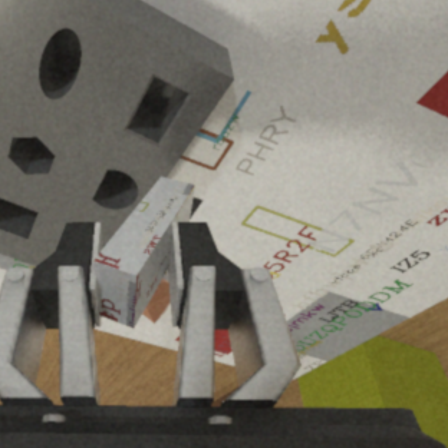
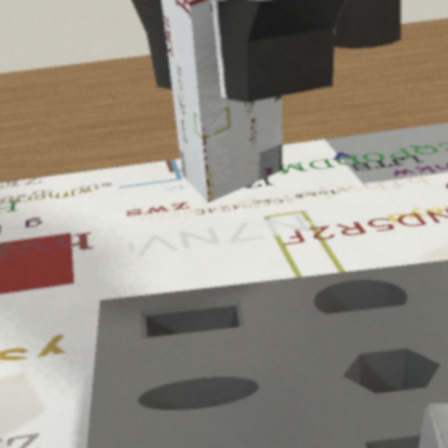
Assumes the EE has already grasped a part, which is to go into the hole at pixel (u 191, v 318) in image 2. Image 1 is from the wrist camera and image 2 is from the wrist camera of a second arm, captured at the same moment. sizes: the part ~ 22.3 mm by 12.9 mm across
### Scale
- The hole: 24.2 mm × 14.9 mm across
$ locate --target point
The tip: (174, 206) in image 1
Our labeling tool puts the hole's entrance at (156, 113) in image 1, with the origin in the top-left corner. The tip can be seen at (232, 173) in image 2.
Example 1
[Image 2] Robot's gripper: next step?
Tilt the part's back end 21 deg further from the camera, pivoting on its tip. Roll it 26 deg clockwise, as seen from its back end. Shift the part 15 mm to the left and 18 mm nearer to the camera. Then guide it straight in.
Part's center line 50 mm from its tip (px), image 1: (117, 292)
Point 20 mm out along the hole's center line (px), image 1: (154, 141)
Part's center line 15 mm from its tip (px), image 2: (229, 122)
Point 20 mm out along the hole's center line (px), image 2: (181, 244)
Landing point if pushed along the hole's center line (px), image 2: (243, 285)
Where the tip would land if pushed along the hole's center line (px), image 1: (175, 159)
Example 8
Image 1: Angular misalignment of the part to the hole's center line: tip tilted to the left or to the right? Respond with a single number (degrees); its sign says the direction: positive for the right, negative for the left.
19
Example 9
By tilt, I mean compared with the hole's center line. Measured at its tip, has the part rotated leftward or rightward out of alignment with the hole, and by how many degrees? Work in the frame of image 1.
Rightward, 19°
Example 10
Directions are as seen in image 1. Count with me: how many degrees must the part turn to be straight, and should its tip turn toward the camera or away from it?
9 degrees, toward the camera.
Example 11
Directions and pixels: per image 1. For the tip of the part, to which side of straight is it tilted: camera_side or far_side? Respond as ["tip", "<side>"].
["tip", "far_side"]
